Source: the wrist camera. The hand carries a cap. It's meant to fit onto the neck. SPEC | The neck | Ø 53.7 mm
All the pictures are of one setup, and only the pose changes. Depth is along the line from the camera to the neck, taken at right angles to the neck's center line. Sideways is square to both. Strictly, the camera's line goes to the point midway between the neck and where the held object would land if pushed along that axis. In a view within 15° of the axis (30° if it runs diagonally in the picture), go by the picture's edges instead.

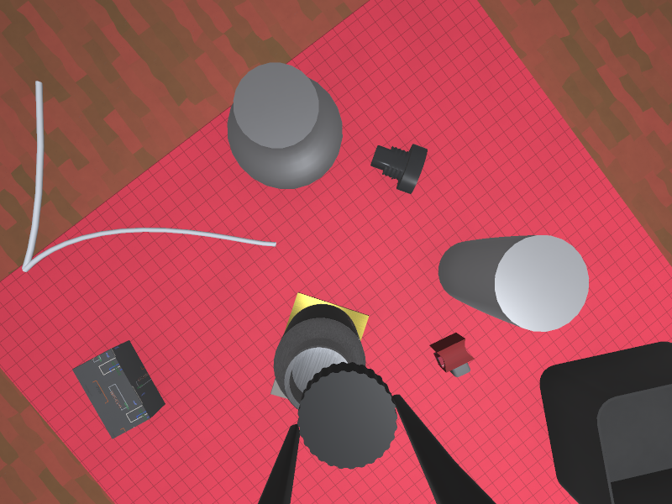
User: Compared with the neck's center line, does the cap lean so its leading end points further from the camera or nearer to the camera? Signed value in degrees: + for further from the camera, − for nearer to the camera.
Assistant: -0.4

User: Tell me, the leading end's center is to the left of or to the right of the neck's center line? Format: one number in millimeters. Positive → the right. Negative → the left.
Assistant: 18.9

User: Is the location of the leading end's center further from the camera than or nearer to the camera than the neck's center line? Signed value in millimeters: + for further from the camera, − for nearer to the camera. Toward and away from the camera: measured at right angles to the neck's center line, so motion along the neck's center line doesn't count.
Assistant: 2.8

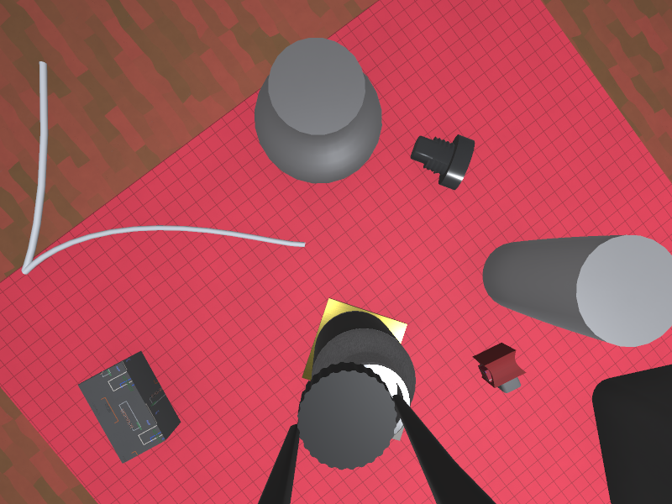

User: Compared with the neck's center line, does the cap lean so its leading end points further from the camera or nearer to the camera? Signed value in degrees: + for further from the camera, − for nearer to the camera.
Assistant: 0.0

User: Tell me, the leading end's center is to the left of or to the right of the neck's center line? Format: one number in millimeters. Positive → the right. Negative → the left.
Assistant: -15.8

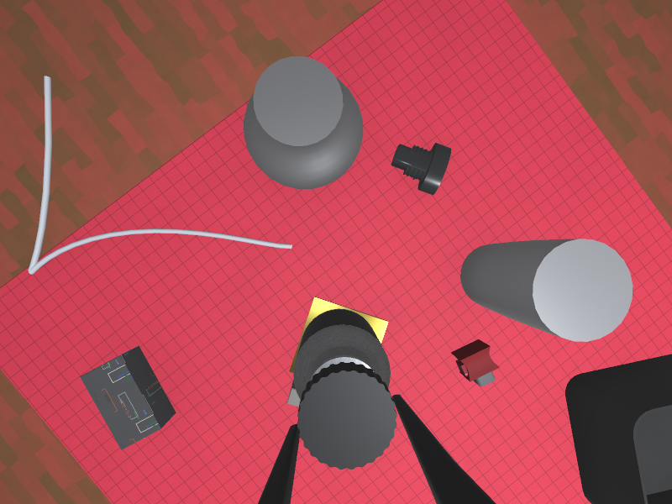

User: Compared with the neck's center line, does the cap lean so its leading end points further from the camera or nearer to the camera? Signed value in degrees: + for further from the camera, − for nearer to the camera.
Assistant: 0.0

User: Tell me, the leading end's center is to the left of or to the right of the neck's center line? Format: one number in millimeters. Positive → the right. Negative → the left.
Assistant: 0.0

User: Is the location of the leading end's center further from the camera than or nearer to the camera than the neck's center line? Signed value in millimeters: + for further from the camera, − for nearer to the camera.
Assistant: 0.0

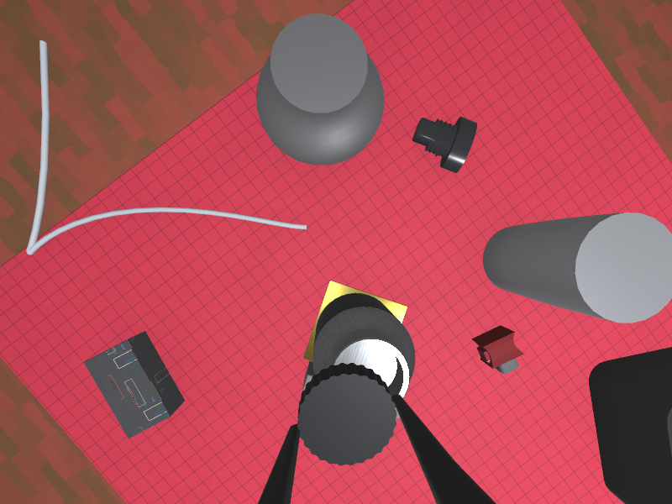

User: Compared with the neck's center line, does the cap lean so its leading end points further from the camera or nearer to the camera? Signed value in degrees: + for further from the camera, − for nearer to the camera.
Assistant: -4.8

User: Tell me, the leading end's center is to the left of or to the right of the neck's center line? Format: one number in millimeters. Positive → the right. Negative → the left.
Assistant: -19.6

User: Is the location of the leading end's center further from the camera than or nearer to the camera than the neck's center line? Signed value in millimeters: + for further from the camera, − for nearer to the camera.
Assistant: 12.2

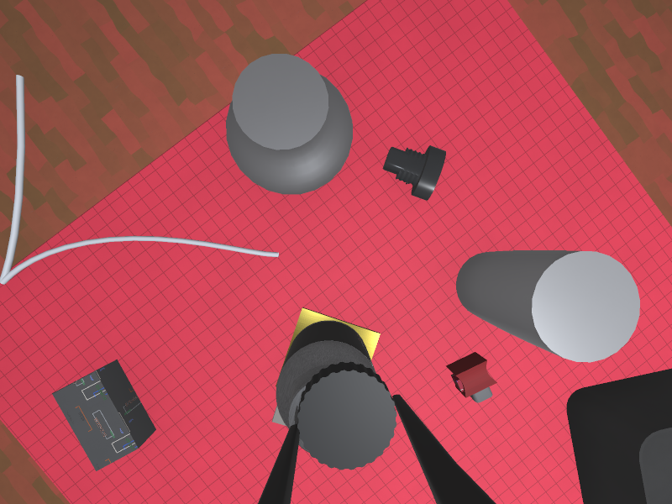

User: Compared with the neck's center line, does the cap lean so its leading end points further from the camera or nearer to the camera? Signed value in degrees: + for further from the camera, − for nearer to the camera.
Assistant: 0.5

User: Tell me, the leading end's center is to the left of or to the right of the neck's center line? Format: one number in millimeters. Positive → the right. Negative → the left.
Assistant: 11.6

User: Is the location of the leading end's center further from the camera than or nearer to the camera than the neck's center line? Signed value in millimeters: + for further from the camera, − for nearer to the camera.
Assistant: -7.5

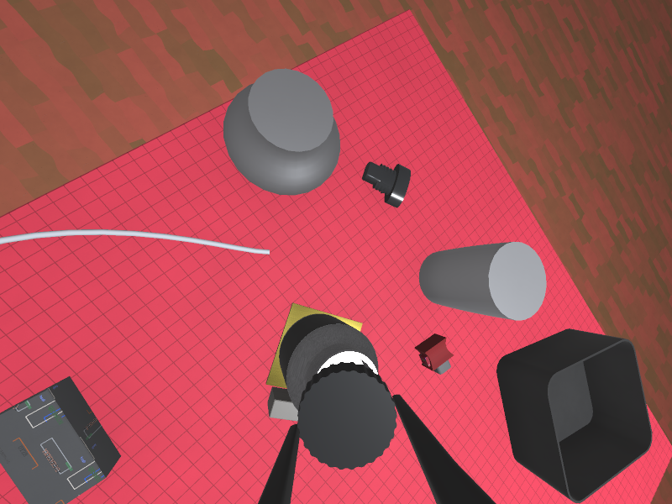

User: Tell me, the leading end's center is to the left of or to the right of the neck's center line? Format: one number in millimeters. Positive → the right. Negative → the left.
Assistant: -8.5

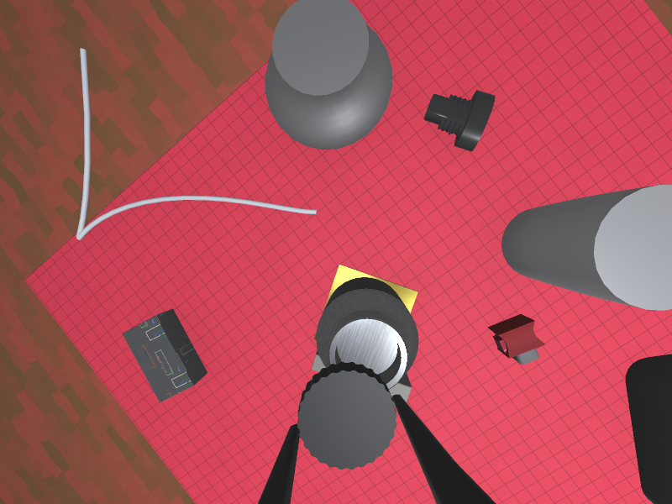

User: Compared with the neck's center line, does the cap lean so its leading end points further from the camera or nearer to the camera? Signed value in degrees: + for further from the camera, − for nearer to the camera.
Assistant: 3.0

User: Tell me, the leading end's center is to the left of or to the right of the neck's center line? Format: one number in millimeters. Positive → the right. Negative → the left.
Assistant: -13.8

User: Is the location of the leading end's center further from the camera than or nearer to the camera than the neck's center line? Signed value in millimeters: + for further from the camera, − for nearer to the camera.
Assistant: 29.5

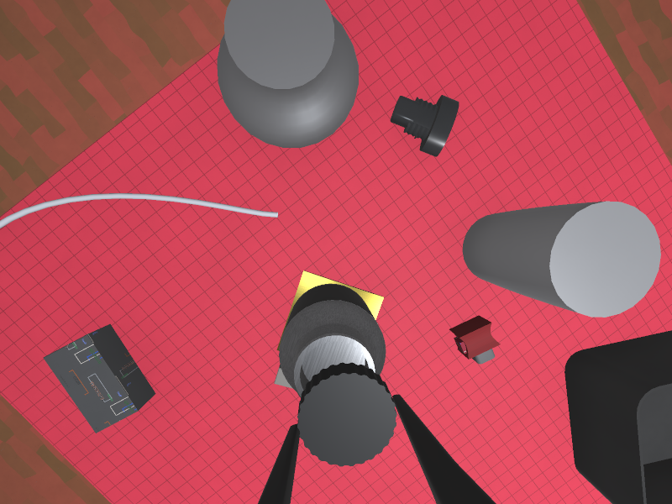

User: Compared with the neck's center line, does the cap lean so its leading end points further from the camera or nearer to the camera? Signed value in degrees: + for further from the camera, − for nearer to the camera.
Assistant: 0.0

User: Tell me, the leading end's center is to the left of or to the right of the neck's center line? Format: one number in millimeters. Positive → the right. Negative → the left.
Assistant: 4.6

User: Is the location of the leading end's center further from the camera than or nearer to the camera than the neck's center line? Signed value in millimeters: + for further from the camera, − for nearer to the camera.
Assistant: 22.3
